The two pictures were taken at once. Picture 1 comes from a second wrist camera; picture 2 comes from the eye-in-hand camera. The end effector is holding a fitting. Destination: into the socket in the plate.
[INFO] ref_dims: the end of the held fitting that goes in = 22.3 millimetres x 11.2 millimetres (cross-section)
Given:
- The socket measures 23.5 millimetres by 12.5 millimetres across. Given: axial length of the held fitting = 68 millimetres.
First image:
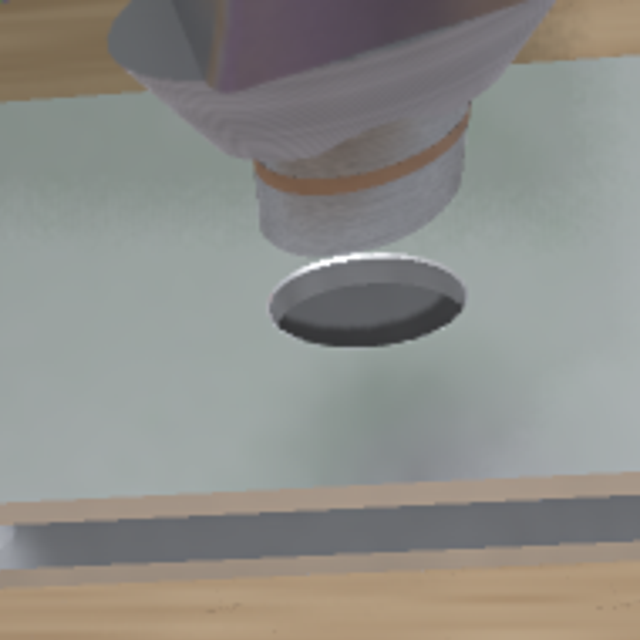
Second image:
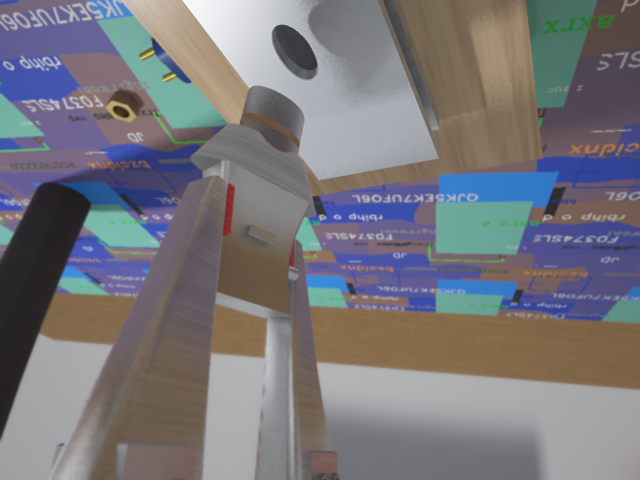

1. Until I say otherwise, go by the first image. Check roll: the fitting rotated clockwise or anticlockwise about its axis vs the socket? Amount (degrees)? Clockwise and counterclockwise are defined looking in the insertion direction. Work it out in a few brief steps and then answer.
Across its leading end, its midline runs from (268, 235) to (452, 175)
Matched to the socket, that would run from (262, 204) to (459, 206)
So it's rolled about 21° anticlockwise
=> 21° anticlockwise
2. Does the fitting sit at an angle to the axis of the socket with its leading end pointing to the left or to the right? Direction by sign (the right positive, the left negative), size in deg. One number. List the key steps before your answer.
Leading end at (360, 205)
20 mm back along its center line: (363, 71)
If it were straight, that would be at (338, 58)
The difference has a component of 22.4 px to the right
At about 10.82 px/mm, that's 22.4 / 10.82 = 2.1 mm
Its rear end leans asin(2.1 / 20) = 6° that way, so its leading end points to the left
=> -6
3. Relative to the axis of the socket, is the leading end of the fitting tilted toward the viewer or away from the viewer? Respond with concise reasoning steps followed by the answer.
If it were straight, the fitting would be seen about 40° from end-on
It's seen about 35° from end-on
Its rear end leans 40 - 35 = 5° toward the viewer, so its leading end points away from the viewer
=> Away
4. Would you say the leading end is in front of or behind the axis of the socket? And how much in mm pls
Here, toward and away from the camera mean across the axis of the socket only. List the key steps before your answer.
The first image: leading end at (360, 205), socket at (366, 300)
The second image: leading end at (277, 103), socket at (295, 54)
Let g be the gap along the axis, d the offset away from the first image's camera, and s the offset to the right in the first image
s ≈ 1.0 mm
In the first image it looks 9.4 mm out along the axis: 0.6 g + 0.8 d = 9.4
In the second image it looks 16.3 mm out along the axis: 0.65 g - 0.56 d + 0.51 s = 16.3
Solving: g = 20.9 mm, d = -3.9 mm
=> 3.9 mm in front
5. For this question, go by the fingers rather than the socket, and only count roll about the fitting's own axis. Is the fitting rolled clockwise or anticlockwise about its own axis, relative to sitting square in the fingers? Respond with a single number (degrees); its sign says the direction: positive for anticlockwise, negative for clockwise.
21
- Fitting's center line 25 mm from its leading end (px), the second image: (263, 169)
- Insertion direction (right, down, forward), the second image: [0.14, -0.87, 0.47]
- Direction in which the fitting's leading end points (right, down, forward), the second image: [0.15, -0.93, 0.35]
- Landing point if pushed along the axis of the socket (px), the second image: (288, 60)
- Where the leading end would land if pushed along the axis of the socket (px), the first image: (379, 326)
